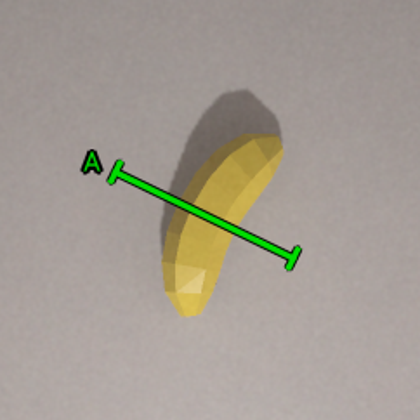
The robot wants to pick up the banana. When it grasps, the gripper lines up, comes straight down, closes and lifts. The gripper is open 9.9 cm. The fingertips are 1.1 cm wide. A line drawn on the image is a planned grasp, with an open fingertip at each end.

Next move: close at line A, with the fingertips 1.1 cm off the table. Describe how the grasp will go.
It's held firmly, and lifts cleanly.
